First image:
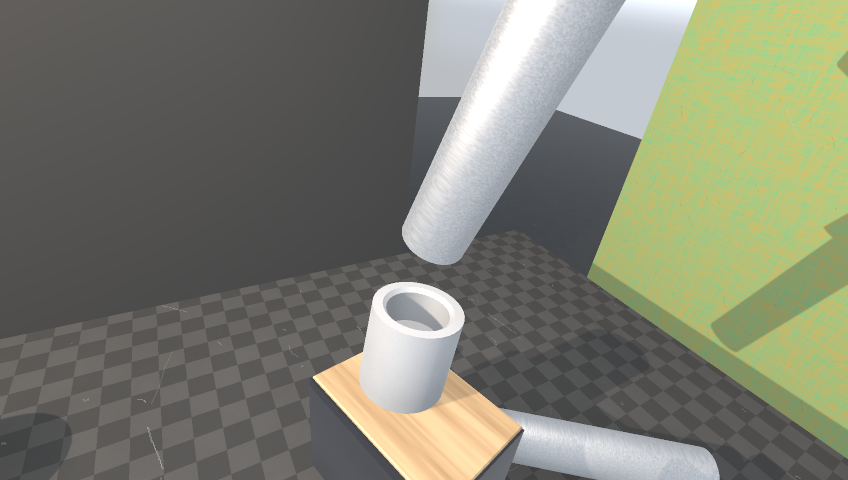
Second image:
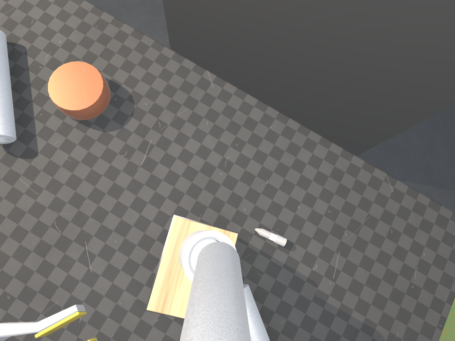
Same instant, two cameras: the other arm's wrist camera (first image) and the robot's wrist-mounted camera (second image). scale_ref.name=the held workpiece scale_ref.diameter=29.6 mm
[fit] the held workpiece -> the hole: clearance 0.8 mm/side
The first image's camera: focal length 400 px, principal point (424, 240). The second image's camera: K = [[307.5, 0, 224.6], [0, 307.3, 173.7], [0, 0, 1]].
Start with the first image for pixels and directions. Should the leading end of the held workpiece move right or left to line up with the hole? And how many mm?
Right, 1.1 mm

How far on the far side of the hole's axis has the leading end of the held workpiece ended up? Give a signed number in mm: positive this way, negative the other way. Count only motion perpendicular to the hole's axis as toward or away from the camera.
0.4

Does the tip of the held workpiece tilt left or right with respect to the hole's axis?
Left

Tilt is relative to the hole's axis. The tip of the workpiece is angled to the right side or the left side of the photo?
It is angled to the left side.

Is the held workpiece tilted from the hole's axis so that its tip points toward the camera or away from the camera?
Away

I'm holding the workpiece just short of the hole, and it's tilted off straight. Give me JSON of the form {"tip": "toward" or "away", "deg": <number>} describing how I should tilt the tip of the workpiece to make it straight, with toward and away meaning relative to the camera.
{"tip": "toward", "deg": 16}

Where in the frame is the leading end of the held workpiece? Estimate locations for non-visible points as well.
(433, 239)

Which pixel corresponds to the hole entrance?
(419, 307)

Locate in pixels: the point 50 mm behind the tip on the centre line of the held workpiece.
(484, 145)

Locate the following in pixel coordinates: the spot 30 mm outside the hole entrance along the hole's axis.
(432, 252)

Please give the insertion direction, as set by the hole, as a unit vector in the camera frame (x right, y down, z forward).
[-0.21, 0.89, 0.41]

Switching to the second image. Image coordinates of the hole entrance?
(210, 259)

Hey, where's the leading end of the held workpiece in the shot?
(218, 262)

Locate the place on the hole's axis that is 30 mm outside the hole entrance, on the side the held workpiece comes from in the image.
(217, 263)

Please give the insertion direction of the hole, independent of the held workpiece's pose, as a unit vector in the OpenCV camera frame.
[-0.20, 0.17, 0.96]

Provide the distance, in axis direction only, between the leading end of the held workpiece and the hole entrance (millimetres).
36.3 mm

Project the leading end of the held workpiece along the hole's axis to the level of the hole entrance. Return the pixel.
(210, 257)

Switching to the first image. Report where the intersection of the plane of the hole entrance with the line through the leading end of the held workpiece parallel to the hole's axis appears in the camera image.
(417, 306)
